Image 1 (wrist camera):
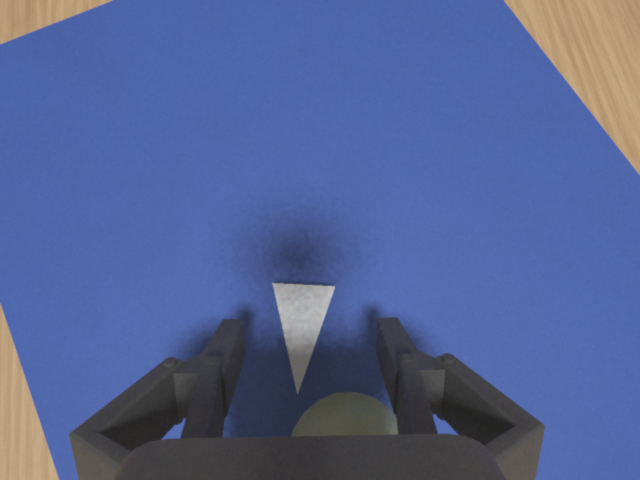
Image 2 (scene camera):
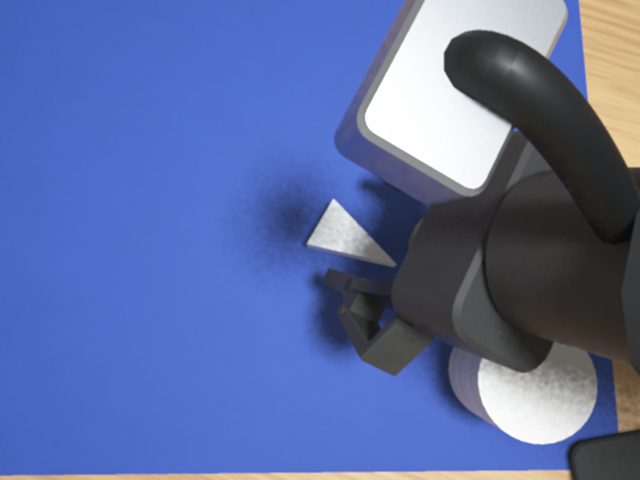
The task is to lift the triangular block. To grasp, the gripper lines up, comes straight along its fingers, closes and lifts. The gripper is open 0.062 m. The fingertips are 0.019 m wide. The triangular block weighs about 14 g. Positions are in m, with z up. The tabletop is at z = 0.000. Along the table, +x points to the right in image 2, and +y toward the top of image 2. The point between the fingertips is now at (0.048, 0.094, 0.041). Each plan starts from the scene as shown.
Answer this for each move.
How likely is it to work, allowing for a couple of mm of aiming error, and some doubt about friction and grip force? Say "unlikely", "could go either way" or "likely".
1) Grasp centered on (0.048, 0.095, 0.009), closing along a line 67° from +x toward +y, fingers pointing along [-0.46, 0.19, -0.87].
likely
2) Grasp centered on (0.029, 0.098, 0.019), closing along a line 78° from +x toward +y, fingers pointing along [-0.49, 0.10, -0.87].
unlikely
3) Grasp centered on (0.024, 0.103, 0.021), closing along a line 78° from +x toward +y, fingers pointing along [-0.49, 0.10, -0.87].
unlikely
